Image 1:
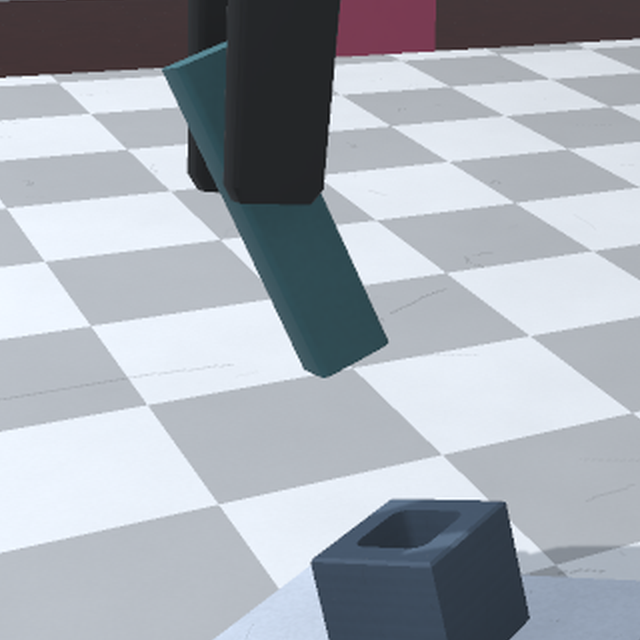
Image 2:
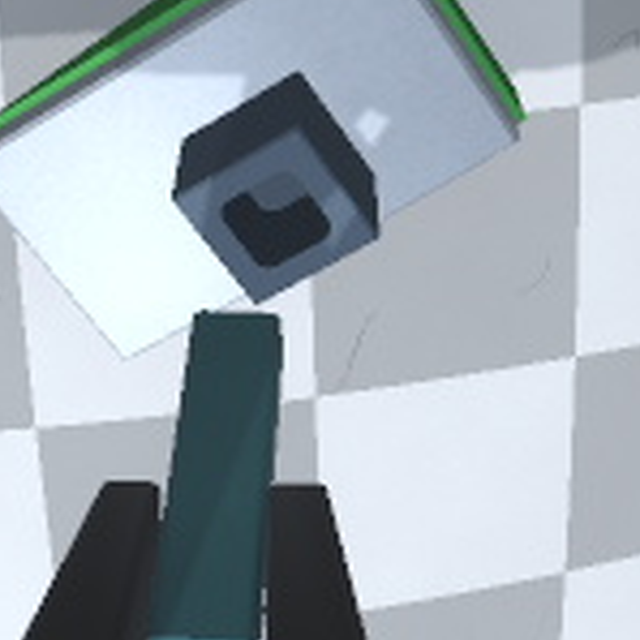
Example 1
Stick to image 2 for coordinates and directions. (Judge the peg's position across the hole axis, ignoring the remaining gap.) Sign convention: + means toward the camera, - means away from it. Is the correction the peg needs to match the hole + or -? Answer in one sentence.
The correction is +.

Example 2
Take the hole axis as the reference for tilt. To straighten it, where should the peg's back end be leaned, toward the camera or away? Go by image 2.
It should be leaned toward the camera.

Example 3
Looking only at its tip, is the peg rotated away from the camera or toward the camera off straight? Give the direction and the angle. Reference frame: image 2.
Toward the camera, 12°

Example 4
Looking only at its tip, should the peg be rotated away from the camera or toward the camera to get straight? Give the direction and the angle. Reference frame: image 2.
Away from the camera, 12°

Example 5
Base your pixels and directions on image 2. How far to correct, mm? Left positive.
-3.1 mm

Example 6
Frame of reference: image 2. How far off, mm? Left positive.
3.1 mm

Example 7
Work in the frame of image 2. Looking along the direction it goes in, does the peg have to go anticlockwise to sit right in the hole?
Yes

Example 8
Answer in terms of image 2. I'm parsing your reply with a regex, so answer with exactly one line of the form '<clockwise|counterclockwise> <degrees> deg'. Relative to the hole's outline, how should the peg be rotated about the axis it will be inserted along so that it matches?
counterclockwise 34 deg

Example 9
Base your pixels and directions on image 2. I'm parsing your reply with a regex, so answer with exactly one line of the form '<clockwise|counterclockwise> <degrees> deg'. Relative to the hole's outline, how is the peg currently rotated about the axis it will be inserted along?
clockwise 34 deg
